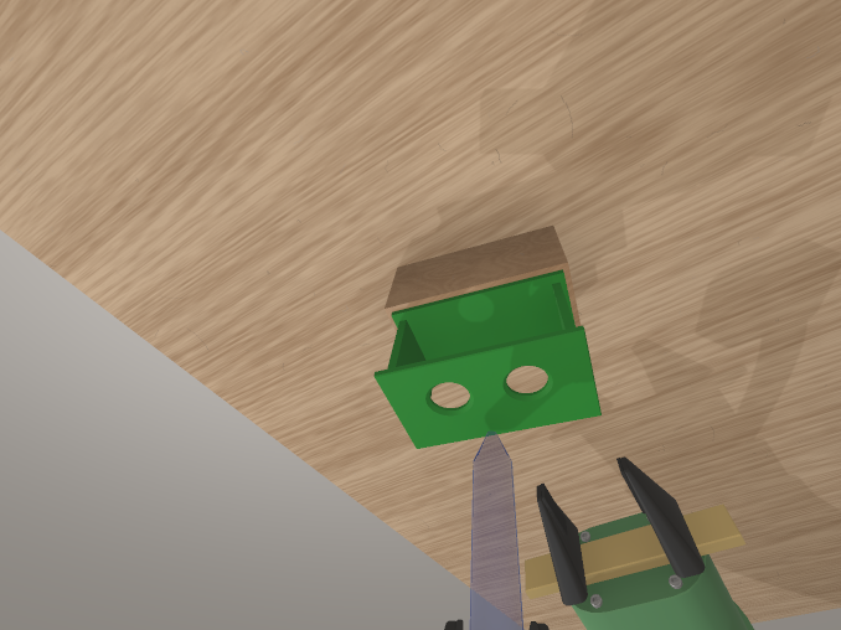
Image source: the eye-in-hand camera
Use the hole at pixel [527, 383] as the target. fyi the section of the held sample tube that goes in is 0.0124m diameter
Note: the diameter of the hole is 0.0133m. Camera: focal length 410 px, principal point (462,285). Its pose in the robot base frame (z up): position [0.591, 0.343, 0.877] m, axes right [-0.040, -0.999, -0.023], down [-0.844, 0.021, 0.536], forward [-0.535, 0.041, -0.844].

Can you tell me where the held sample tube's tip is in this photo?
(491,433)
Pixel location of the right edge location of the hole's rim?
(549,382)
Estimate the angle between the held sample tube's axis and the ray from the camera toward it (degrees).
52°
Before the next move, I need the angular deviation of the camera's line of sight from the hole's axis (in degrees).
46°
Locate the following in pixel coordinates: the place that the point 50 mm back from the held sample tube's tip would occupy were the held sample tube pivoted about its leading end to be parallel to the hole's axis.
(499,611)
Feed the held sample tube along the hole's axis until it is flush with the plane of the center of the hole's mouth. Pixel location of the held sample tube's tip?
(491,429)
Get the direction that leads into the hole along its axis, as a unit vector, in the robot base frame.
[0.00, 0.00, -1.00]
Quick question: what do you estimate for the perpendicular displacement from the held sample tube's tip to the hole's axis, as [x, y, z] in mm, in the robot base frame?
[21.5, -11.4, 0.0]
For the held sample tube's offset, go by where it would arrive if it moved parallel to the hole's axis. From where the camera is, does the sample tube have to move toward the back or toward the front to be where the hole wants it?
front
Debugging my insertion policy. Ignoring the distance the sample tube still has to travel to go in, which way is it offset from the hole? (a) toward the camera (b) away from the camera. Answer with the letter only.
b
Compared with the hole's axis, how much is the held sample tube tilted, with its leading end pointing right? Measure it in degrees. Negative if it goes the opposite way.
+1
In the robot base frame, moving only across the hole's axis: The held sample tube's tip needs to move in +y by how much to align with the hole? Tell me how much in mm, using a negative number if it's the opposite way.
-11.4
